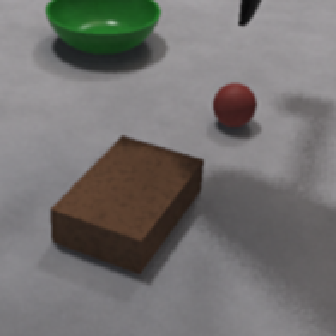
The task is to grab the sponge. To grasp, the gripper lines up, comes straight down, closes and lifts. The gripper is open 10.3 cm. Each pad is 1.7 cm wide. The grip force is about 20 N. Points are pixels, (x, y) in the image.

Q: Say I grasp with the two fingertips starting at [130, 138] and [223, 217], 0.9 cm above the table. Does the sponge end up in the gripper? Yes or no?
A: No
